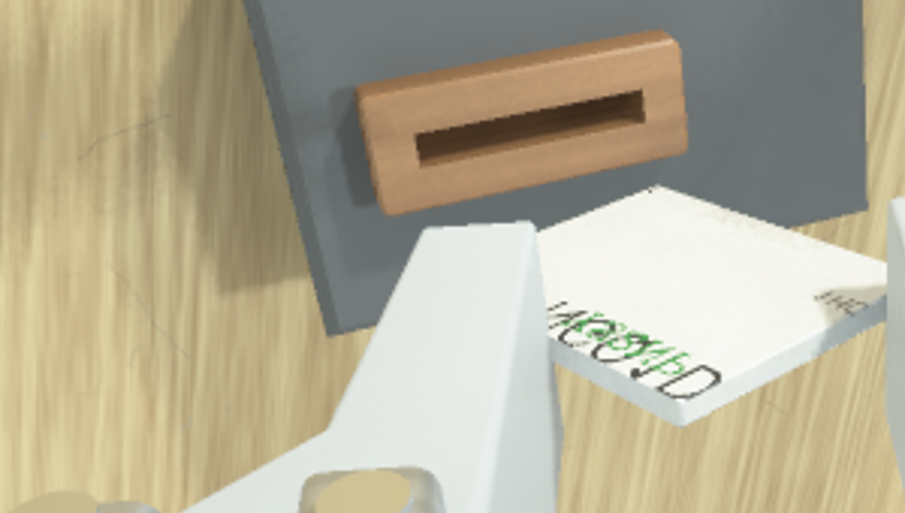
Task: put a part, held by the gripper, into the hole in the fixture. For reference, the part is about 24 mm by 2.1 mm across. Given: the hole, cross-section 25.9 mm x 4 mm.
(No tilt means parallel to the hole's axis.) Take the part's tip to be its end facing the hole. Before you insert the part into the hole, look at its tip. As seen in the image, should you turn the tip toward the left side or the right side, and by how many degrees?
The right side, 21 degrees
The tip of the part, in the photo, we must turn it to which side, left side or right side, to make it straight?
right
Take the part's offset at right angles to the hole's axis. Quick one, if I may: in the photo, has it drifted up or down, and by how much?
Up, 3.2 mm
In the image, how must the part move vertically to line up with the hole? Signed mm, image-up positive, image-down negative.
-3.2 mm
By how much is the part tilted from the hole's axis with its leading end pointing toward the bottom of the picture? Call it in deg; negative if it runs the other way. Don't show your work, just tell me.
4
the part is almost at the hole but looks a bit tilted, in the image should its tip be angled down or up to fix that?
its tip should be angled up.
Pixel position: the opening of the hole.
[533, 128]
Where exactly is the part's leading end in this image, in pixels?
[550, 238]
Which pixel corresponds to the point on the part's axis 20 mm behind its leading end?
[700, 301]
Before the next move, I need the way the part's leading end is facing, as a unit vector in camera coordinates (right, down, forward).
[-0.67, -0.27, 0.69]
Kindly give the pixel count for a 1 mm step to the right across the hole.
8.9
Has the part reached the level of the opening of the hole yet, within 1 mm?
no
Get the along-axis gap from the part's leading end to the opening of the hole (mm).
36.3
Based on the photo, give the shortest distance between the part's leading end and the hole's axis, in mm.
7.9
